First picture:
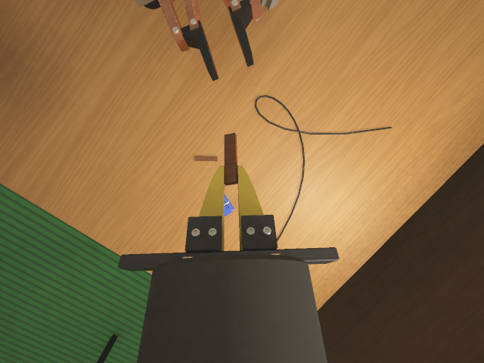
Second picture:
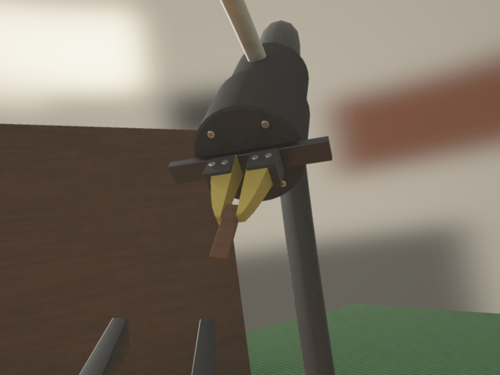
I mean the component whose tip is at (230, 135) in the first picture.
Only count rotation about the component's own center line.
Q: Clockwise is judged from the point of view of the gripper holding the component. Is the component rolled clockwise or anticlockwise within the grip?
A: anticlockwise
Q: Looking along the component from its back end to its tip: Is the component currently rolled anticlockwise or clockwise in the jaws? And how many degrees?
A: anticlockwise, 16°
